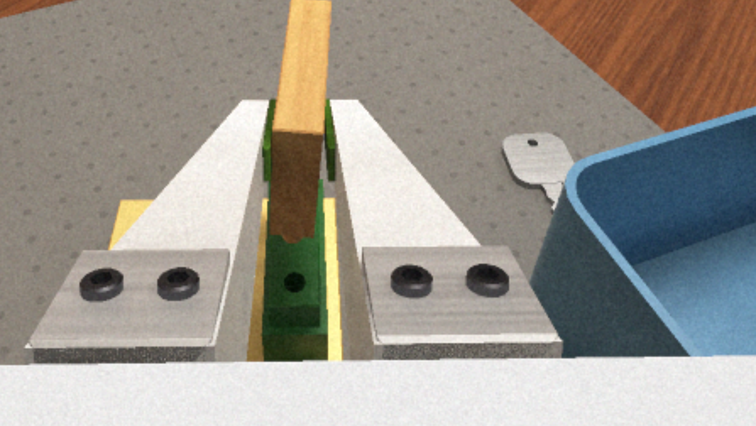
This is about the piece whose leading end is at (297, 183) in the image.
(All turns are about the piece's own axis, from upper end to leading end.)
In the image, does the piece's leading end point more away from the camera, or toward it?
away
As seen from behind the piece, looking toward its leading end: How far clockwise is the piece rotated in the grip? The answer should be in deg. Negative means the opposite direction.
+4.2
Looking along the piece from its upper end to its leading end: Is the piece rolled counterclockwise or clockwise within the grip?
clockwise
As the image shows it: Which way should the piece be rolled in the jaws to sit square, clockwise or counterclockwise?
counterclockwise
